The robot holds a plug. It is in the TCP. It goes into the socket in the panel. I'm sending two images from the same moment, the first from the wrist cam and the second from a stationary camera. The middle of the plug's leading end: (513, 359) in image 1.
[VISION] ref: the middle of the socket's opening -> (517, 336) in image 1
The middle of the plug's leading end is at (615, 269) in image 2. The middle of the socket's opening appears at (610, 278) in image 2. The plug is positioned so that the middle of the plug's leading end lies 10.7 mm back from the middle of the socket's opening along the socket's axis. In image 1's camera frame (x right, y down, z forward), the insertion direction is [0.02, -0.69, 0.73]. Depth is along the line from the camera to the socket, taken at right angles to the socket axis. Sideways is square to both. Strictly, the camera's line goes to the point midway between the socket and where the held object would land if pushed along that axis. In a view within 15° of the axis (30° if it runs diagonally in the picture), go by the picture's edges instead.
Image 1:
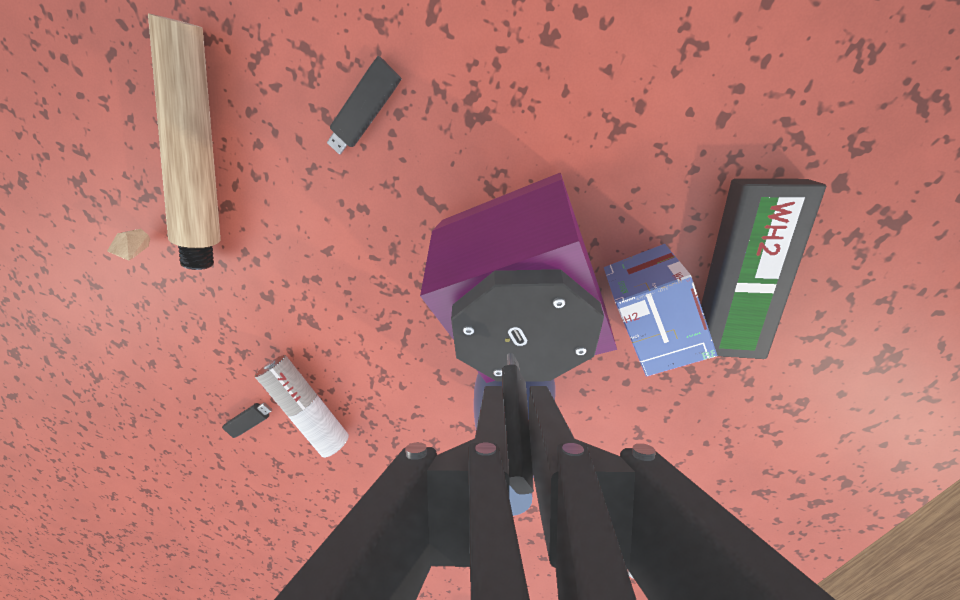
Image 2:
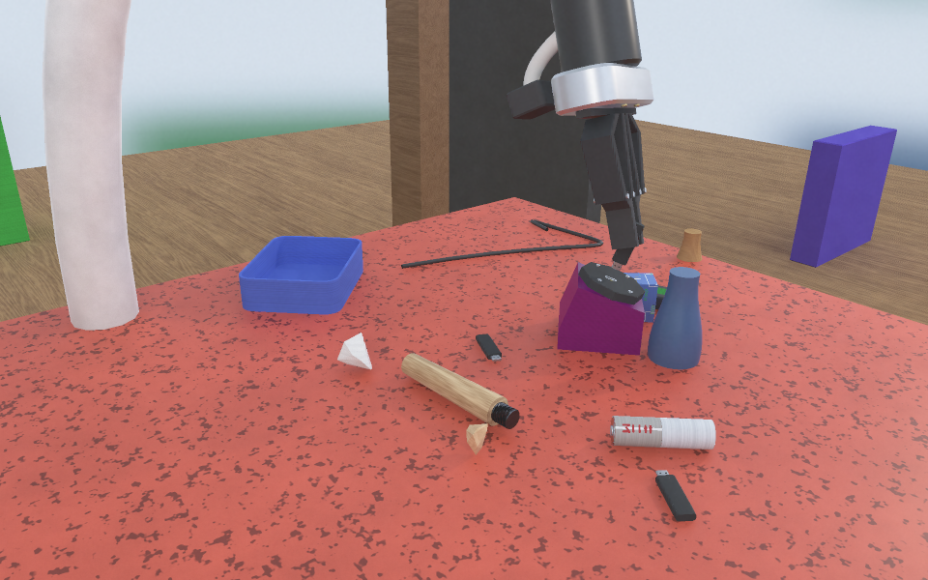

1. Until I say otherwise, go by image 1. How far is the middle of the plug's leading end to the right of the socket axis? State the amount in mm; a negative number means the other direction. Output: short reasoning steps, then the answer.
Tip at (513, 359), socket at (517, 336)
Gap along the axis ≈ 10.7 mm
Pushed straight in, it lands at (511, 337)
Its miss has a component of 5.9 px to the left
Scale that way ≈ 2.58 px/mm
Offset = 5.9 / 2.58 = 2.3 mm
Answer: -2.3

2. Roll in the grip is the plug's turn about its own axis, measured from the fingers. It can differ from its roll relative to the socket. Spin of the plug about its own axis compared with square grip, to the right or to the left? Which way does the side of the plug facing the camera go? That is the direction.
left

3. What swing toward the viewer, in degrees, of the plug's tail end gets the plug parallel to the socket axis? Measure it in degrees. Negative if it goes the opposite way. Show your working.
Tip at (513, 359)
30 mm back along its center line: (517, 434)
If it were straight, that would be at (517, 434)
The difference has a component of 0.0 px away from the viewer
At about 1.57 px/mm, that's 0.0 / 1.57 = 0.0 mm
Its tail end leans asin(0.0 / 30) = 0° that way
Answer: 0

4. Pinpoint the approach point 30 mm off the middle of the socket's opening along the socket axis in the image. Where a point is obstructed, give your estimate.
(522, 404)

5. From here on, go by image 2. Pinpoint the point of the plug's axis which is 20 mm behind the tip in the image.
(624, 249)

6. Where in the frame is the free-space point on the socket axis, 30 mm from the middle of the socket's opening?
(624, 249)

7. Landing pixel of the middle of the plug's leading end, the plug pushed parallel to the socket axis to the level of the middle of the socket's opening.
(610, 279)
